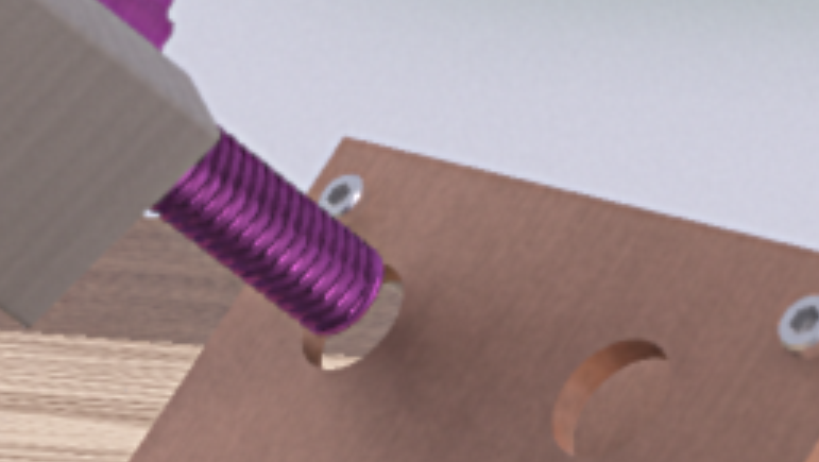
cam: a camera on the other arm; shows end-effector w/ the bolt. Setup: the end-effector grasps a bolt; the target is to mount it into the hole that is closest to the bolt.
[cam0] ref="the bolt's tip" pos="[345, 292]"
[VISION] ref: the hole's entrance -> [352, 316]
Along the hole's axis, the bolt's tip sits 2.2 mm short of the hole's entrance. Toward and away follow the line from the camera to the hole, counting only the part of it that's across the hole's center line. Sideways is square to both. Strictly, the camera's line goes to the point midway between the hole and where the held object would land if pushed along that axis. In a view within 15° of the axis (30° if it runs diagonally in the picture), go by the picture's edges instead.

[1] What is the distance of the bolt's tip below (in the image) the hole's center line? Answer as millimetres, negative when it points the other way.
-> -0.9

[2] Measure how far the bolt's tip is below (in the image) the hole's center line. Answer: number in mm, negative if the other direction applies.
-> -0.9

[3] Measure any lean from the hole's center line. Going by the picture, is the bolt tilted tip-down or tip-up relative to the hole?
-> tip-up

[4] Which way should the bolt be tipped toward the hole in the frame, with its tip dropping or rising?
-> dropping

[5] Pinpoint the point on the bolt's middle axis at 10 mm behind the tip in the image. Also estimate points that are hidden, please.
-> [256, 223]

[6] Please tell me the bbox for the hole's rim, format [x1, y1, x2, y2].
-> [302, 263, 403, 369]

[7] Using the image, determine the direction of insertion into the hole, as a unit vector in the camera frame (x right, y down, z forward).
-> [0.66, 0.52, 0.54]

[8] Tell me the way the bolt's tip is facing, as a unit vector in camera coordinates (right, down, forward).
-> [0.70, 0.48, 0.53]

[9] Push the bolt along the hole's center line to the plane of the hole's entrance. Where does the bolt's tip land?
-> [363, 309]
